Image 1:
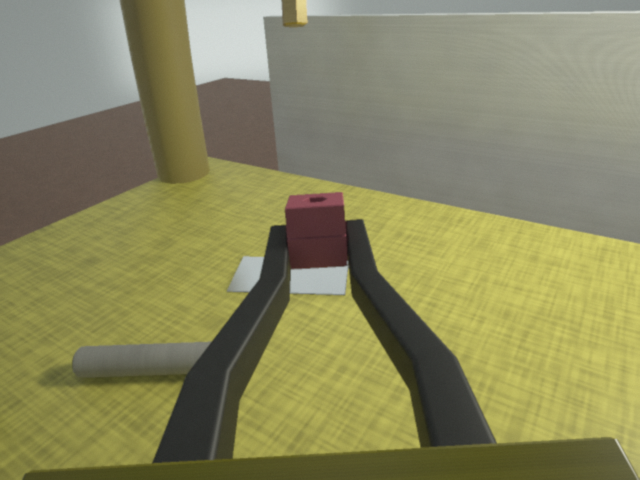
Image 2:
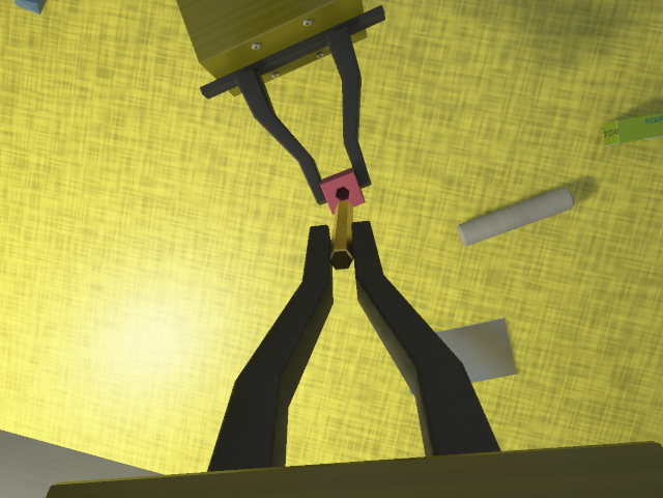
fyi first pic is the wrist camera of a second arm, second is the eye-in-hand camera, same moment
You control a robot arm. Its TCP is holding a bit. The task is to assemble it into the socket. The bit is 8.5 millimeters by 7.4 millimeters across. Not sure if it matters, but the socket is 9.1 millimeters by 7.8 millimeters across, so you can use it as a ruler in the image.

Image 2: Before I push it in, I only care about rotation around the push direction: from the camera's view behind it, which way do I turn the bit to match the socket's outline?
Counterclockwise
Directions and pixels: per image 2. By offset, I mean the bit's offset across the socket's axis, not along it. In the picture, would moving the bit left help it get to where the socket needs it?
Yes
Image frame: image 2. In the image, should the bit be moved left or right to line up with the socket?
Left
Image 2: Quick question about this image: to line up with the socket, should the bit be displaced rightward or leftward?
It should be displaced leftward.
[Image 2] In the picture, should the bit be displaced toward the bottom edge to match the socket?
Yes
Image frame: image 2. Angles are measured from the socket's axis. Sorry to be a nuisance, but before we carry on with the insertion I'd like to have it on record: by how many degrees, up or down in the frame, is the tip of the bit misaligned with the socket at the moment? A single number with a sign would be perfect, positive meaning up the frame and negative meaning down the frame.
+2.9°
